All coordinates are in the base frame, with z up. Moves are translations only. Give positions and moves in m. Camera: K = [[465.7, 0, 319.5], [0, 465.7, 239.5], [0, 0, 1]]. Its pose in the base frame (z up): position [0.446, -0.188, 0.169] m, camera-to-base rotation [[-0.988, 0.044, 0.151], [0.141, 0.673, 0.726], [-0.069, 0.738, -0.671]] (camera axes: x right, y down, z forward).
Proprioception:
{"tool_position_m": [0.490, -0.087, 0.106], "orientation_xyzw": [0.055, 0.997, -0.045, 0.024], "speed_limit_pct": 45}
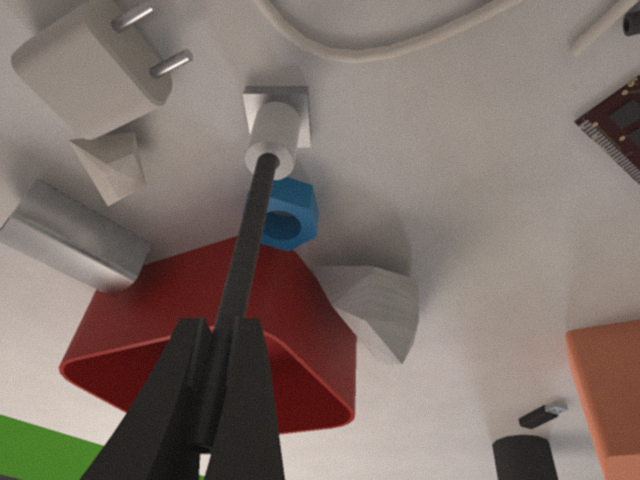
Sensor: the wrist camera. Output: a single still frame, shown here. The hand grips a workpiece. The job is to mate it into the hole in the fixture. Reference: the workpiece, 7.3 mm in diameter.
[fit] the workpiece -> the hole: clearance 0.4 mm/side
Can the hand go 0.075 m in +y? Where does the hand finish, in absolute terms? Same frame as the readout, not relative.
[0.490, -0.012, 0.106]
